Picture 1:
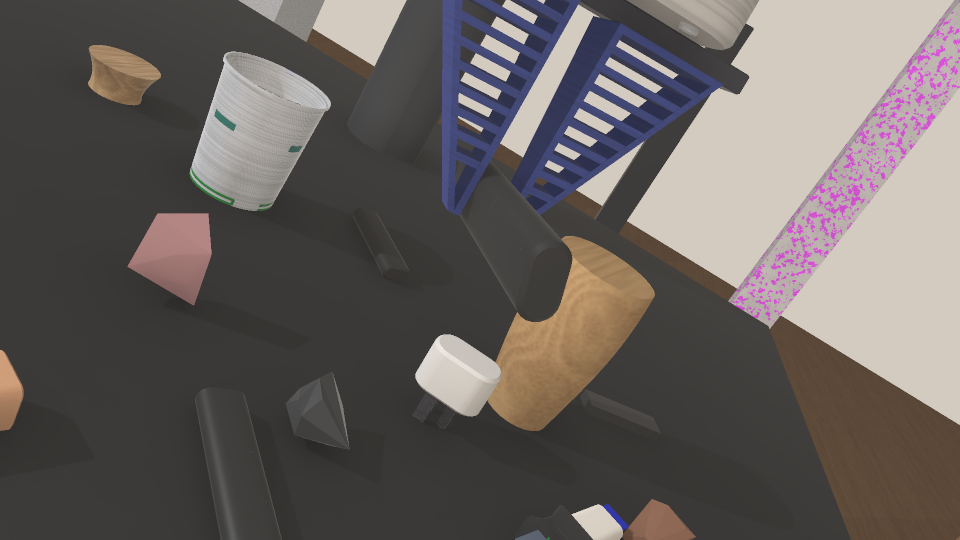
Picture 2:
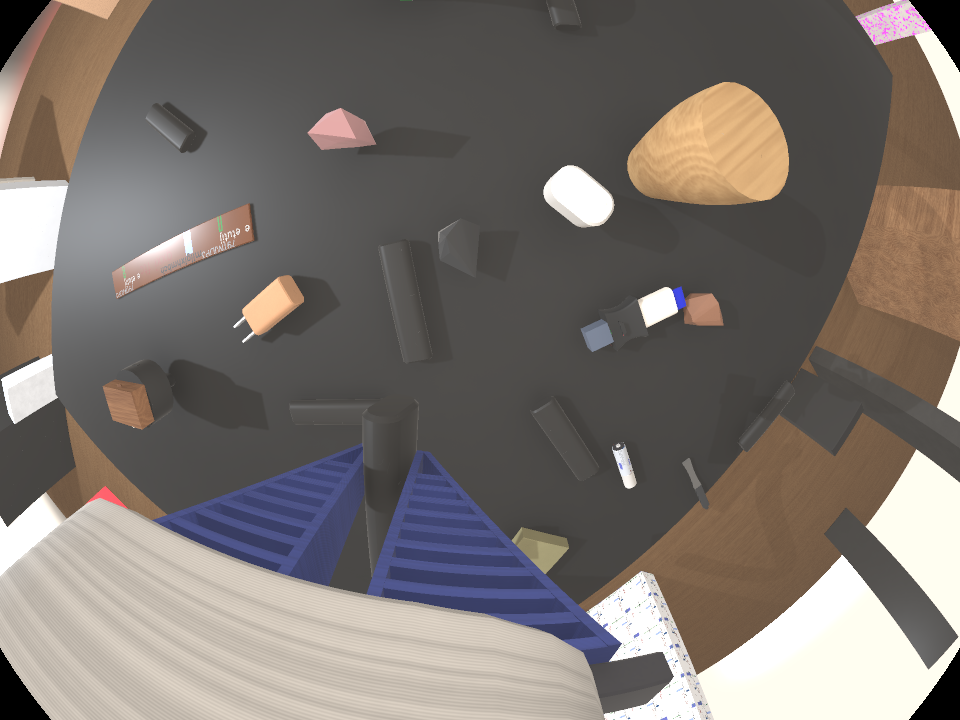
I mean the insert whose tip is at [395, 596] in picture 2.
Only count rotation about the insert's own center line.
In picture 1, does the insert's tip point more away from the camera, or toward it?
toward
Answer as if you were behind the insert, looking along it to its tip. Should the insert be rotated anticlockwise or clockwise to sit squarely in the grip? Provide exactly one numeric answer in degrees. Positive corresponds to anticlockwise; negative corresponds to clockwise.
15
